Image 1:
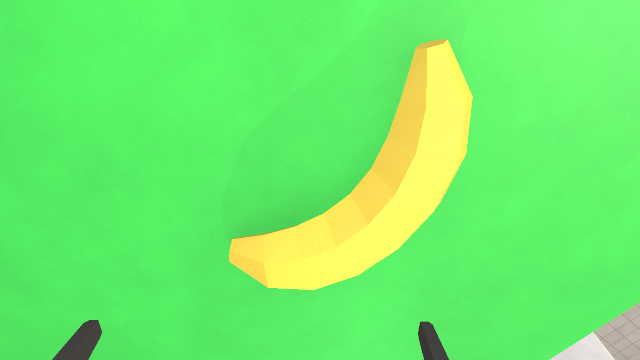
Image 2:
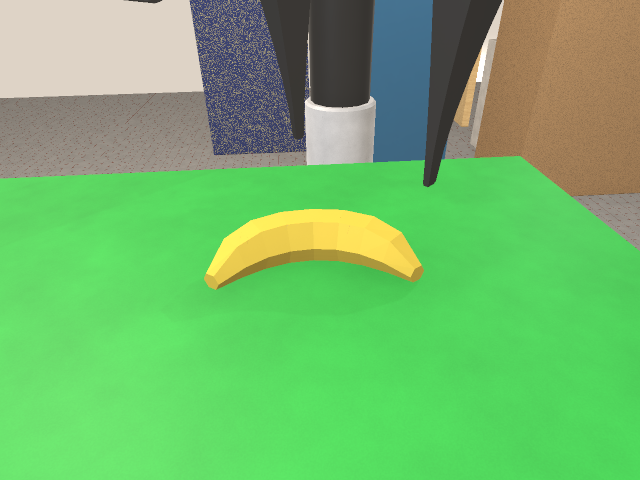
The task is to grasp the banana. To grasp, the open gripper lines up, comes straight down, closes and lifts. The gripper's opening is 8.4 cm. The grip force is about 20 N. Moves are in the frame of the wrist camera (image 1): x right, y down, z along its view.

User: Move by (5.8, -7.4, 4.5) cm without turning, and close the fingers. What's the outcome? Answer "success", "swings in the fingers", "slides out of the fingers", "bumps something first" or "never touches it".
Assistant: success
